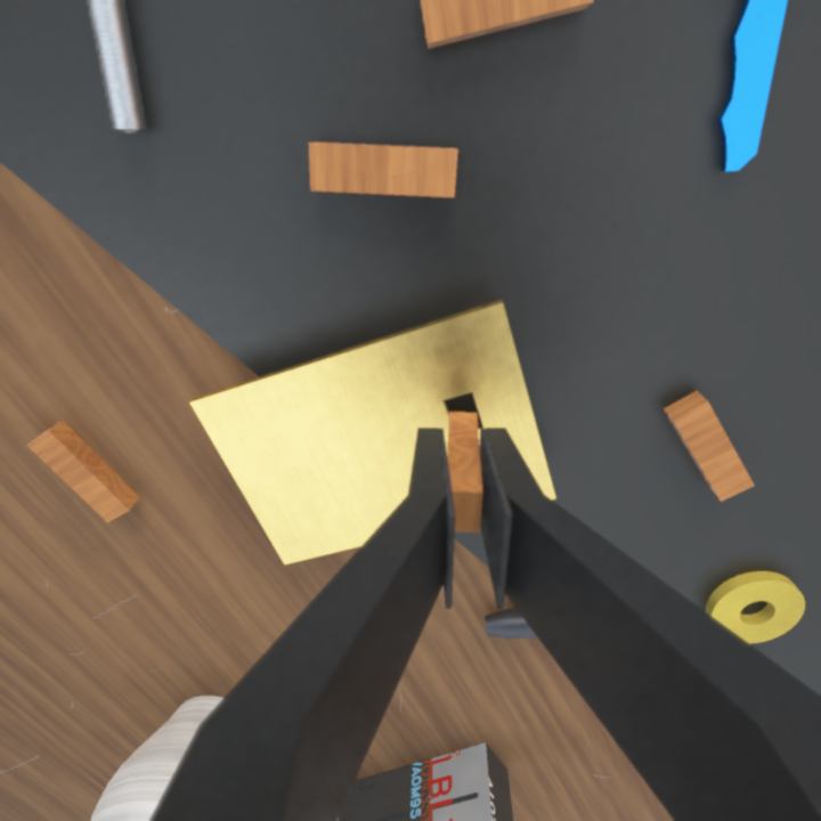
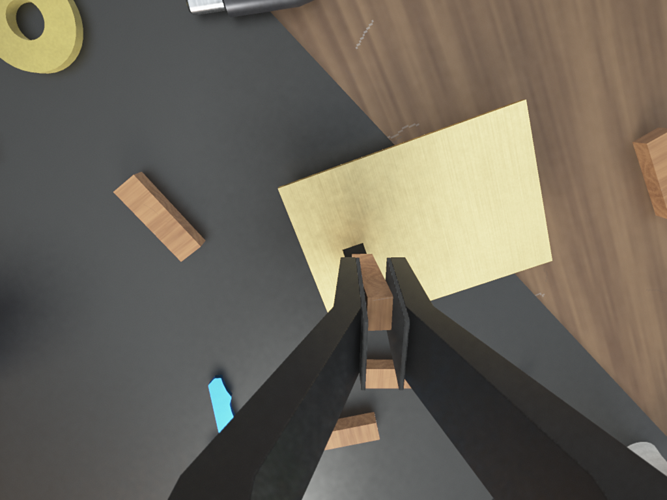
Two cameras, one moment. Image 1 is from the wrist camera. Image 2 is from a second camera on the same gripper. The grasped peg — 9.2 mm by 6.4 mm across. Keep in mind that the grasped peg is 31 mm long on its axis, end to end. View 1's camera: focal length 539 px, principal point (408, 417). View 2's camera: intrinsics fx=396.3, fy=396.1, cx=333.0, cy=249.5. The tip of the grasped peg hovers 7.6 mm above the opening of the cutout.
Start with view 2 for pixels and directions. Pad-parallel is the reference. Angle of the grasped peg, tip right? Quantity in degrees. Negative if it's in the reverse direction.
-4

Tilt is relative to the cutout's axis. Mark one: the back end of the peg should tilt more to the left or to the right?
left

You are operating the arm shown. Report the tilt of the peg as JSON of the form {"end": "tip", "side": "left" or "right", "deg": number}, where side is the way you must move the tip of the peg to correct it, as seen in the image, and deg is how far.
{"end": "tip", "side": "right", "deg": 2}

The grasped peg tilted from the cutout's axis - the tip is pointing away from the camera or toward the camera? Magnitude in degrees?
0 degrees

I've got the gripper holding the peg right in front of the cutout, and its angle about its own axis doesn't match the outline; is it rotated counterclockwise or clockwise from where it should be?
It's rotated 19° clockwise from where it should be.

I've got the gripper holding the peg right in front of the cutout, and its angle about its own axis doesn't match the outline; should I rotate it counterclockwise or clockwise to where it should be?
Rotate it 19° counterclockwise.

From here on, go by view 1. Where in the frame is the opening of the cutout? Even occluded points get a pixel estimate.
(463, 414)

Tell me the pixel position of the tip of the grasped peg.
(461, 429)

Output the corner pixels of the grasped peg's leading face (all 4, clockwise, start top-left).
(448, 411), (476, 412), (474, 447), (447, 446)

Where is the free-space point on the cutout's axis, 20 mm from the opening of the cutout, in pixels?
(467, 457)

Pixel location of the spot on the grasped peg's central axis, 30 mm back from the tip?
(463, 509)

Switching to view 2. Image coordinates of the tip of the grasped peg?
(361, 267)

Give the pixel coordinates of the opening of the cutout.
(357, 259)

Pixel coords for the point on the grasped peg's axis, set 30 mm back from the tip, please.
(379, 312)

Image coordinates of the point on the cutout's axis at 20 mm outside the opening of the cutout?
(364, 284)

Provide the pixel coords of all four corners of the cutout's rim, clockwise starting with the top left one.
(342, 249), (363, 242), (372, 269), (351, 276)

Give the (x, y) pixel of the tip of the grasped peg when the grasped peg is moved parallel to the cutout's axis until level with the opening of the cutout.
(359, 258)

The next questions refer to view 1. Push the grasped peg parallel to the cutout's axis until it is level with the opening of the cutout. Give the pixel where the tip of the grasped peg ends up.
(460, 415)
